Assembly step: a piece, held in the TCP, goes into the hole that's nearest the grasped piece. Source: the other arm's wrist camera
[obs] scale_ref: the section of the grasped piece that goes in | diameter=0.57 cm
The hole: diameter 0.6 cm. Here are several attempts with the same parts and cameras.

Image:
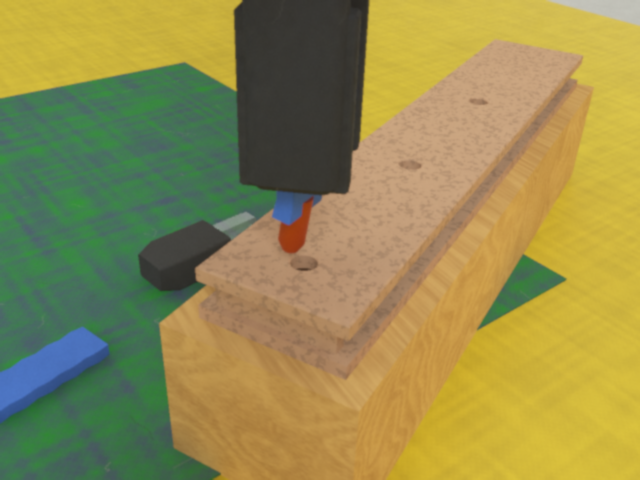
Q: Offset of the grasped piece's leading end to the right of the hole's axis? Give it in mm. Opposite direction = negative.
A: -3.0

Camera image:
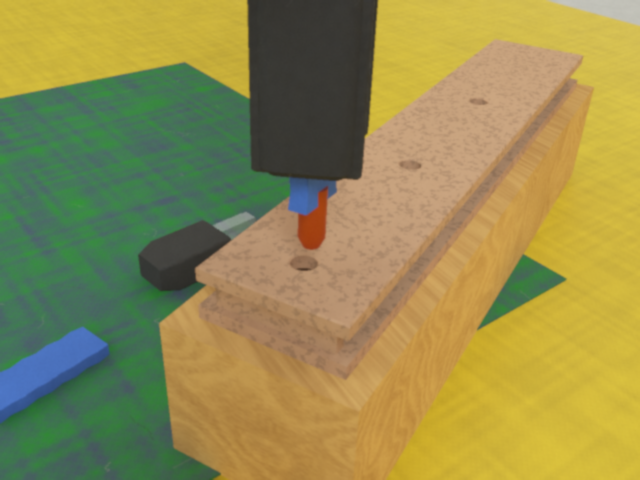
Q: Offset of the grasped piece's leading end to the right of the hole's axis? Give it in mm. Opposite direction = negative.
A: 1.4

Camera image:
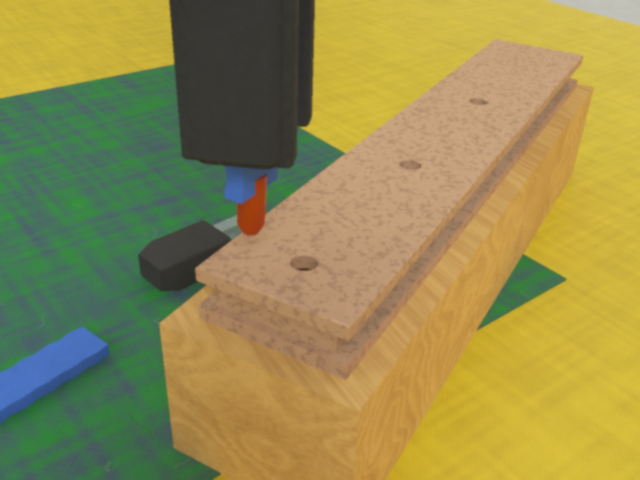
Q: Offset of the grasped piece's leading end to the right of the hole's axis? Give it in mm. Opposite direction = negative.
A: -11.2

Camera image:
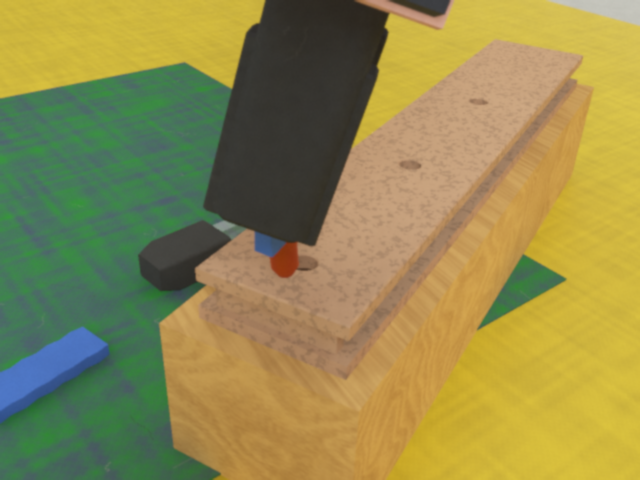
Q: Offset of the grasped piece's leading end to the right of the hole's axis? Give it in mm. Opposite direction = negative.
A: -3.9

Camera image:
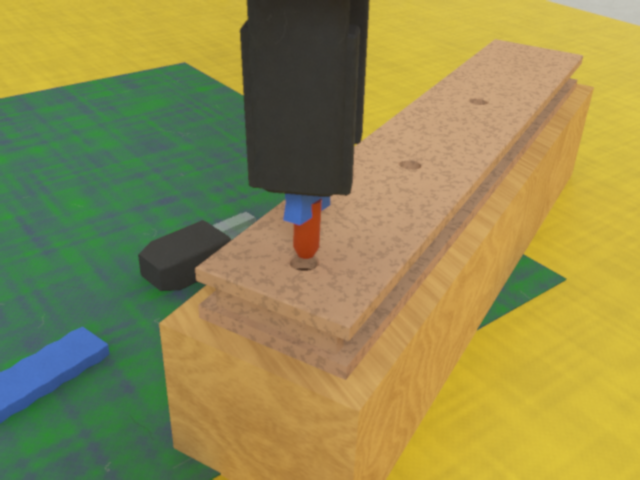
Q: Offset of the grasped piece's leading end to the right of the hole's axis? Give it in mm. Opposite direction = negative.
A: 0.3

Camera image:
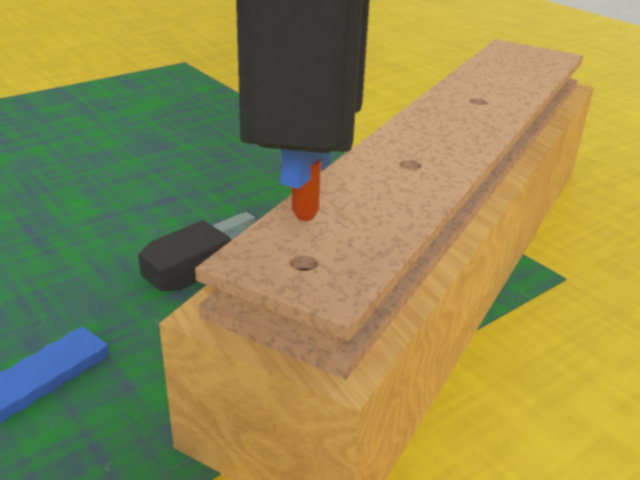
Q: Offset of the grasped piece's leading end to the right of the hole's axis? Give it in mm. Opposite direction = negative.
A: 0.0

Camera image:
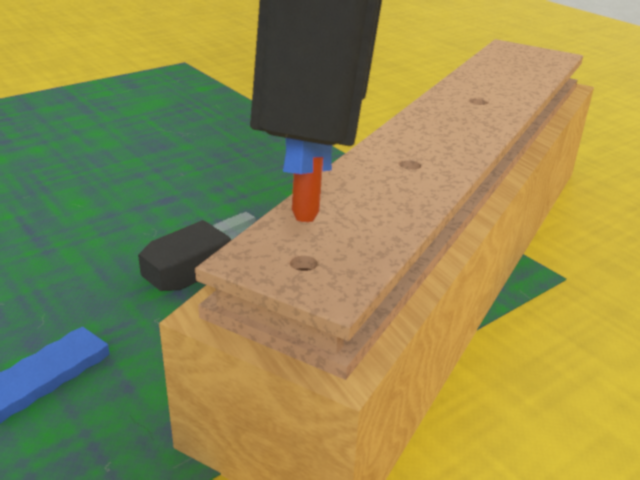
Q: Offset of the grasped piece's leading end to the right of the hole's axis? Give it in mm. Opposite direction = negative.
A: -0.1

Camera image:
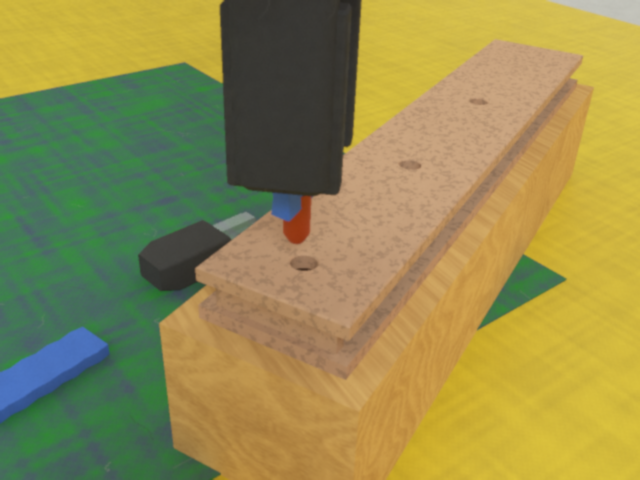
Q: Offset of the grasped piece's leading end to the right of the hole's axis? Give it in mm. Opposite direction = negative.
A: -1.7
